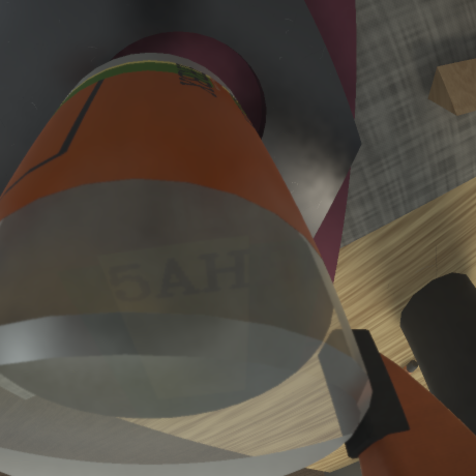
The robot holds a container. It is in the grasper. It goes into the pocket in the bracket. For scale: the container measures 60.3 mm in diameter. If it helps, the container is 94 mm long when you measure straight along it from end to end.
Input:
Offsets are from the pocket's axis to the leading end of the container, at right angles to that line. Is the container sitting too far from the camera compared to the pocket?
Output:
Yes
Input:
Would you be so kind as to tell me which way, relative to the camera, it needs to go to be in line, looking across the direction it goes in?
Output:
Toward the camera
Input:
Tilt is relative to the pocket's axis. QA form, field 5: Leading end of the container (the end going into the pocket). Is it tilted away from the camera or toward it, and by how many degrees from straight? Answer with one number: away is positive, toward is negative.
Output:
-3°
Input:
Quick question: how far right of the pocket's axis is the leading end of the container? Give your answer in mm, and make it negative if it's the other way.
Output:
-9
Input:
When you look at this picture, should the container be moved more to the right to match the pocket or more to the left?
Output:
right
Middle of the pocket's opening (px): (178, 118)
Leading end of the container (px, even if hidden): (150, 143)
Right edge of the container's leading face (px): (239, 141)
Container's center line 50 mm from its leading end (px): (147, 244)
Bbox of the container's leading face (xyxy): [63, 58, 238, 214]
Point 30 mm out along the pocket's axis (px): (183, 150)
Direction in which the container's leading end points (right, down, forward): [-0.03, -0.76, 0.65]
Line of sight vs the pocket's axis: 17°
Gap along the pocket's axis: 14 mm
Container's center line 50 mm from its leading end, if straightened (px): (146, 234)
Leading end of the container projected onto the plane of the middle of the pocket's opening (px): (151, 130)
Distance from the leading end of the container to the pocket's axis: 10 mm
